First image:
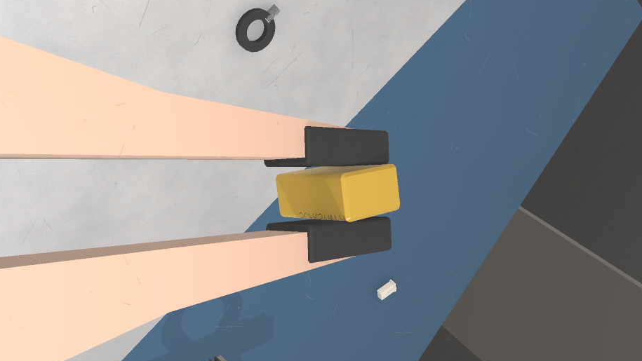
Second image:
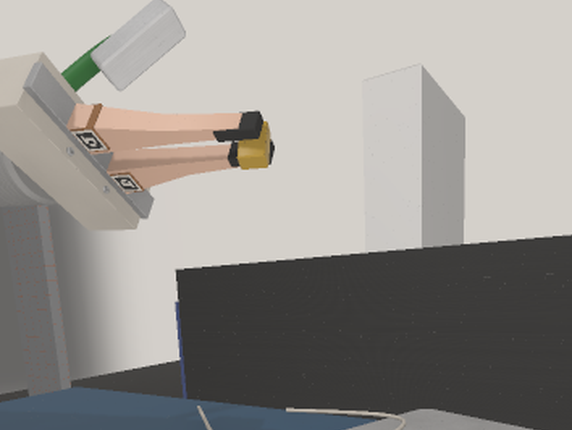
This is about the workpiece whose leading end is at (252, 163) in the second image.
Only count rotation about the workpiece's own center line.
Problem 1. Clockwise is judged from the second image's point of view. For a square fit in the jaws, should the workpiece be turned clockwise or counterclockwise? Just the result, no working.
Counterclockwise
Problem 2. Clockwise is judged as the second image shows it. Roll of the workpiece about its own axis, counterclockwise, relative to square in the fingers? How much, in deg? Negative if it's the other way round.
-7
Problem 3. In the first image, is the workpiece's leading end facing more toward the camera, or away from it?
Away
